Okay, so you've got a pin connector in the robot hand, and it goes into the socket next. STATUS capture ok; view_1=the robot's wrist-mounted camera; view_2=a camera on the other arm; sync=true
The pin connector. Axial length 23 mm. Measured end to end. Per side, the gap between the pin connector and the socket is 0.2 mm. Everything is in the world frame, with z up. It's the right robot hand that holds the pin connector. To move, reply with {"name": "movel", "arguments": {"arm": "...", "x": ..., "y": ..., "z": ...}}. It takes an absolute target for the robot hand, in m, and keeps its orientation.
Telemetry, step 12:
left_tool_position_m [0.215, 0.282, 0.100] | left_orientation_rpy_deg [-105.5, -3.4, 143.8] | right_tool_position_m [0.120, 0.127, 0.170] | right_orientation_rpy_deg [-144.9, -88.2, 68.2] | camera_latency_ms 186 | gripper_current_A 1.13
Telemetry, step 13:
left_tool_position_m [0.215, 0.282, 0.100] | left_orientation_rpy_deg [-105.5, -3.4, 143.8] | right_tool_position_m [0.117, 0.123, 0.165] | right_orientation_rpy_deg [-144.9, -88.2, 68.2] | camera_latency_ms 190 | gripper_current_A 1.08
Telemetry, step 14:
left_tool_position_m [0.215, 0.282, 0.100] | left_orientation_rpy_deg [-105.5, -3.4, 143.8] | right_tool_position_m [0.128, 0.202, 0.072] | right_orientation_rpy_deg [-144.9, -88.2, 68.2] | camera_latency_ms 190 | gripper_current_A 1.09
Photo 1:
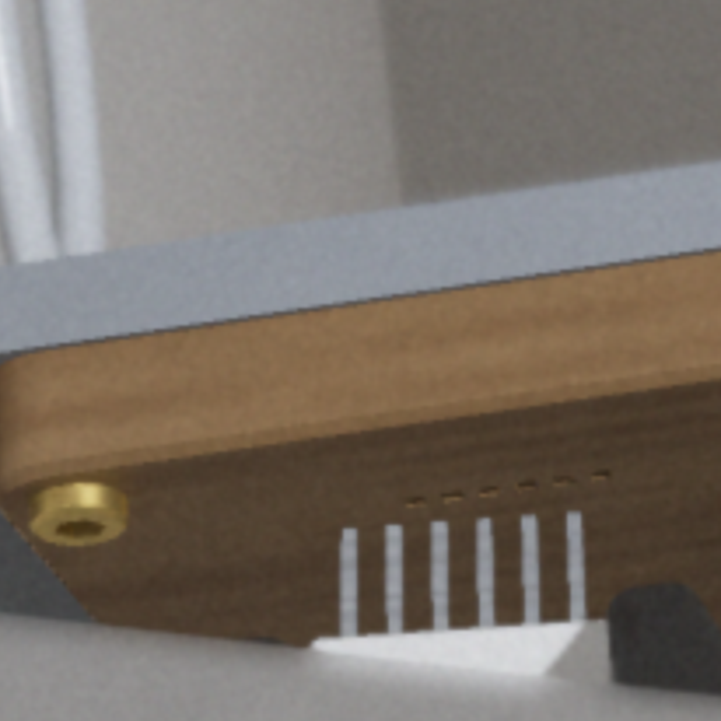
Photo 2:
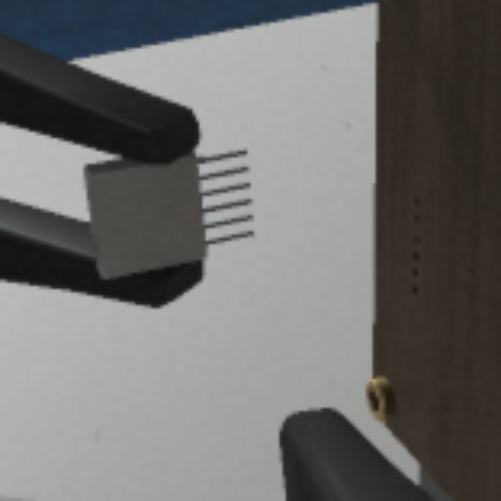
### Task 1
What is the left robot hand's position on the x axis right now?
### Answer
0.215
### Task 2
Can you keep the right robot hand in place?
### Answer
{"name": "movel", "arguments": {"arm": "right", "x": 0.128, "y": 0.202, "z": 0.072}}
